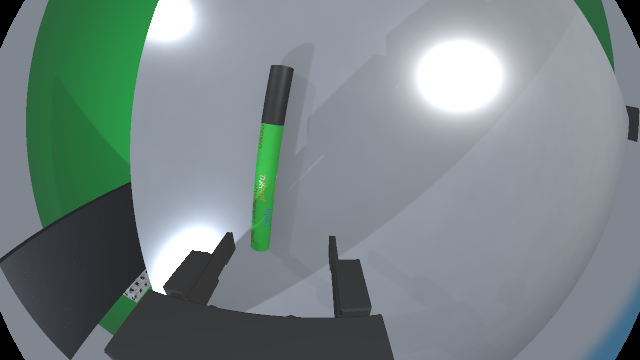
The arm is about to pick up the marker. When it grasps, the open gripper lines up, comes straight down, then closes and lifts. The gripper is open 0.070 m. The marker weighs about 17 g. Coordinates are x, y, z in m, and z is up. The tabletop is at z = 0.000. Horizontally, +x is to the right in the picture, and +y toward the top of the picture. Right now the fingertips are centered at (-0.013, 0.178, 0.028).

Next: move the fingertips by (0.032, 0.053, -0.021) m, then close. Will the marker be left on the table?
Yes.

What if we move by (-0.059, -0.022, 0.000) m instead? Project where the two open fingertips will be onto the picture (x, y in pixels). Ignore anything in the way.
(180, 255) and (252, 265)

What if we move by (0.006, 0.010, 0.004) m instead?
(237, 232) and (337, 235)
